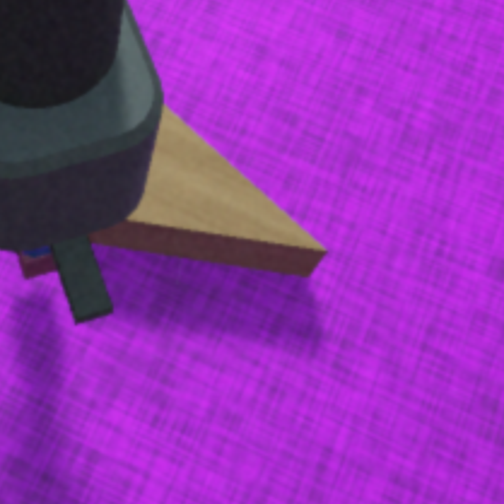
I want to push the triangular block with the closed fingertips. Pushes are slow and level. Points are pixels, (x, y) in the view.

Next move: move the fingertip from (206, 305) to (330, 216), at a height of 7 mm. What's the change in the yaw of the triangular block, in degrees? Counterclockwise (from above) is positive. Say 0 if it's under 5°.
27
